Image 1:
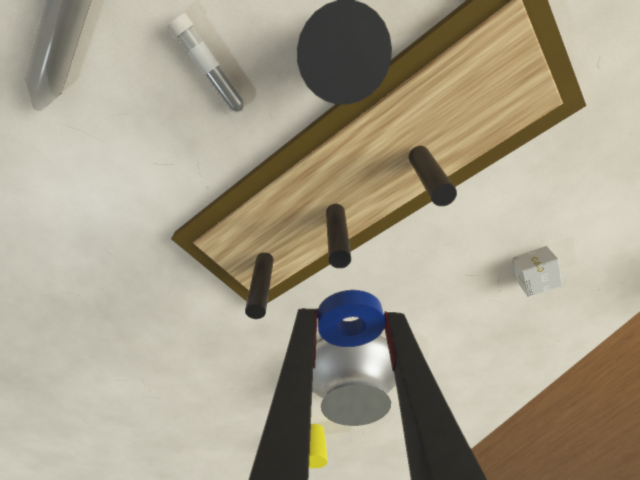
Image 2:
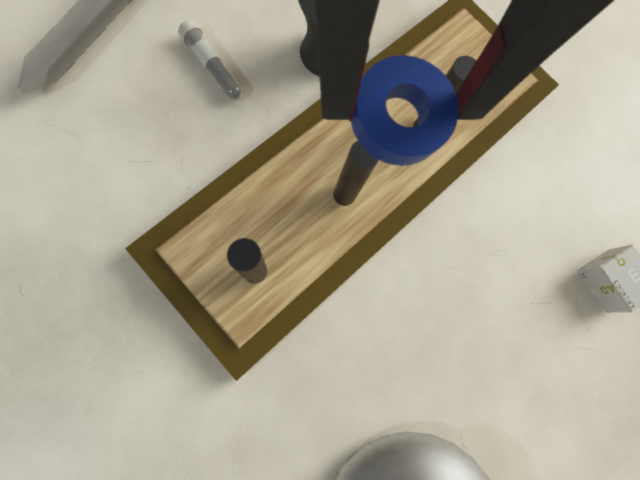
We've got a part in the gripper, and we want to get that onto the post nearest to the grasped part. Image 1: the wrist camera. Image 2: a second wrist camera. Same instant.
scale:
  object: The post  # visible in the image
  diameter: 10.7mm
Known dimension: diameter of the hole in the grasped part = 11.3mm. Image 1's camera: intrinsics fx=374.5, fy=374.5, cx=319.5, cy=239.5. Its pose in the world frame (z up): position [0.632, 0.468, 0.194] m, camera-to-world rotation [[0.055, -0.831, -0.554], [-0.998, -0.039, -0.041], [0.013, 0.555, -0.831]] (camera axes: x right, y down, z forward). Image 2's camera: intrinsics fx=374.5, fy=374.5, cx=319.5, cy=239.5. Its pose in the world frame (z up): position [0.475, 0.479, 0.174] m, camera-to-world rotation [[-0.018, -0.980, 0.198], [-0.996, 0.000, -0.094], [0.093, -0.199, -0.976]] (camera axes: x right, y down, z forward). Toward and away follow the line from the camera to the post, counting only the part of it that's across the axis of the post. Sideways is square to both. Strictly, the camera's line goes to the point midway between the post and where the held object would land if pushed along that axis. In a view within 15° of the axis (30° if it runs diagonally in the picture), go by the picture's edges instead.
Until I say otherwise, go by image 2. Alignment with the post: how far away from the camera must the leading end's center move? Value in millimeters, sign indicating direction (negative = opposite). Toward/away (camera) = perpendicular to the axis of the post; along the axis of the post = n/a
2.0

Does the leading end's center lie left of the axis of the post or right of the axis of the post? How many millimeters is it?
right, 3.8 mm

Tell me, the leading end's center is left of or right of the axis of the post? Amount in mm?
right, 3.8 mm

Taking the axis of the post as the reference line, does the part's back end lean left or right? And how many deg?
right, 4°

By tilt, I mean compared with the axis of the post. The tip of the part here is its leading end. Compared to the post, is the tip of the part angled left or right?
Left.

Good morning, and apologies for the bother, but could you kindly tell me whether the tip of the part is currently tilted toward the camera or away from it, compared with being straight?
Away
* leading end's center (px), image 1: (349, 311)
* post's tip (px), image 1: (340, 259)
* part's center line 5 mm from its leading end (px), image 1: (350, 321)
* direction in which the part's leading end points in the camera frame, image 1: [-0.04, -0.62, 0.78]
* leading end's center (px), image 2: (398, 118)
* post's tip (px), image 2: (364, 153)
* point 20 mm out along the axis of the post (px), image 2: (379, 124)
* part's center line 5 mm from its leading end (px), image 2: (404, 109)
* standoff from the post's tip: 30.0 mm
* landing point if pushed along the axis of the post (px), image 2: (372, 163)
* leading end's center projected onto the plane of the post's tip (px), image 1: (344, 265)

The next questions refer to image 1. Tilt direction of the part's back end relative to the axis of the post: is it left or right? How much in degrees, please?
right, 1°
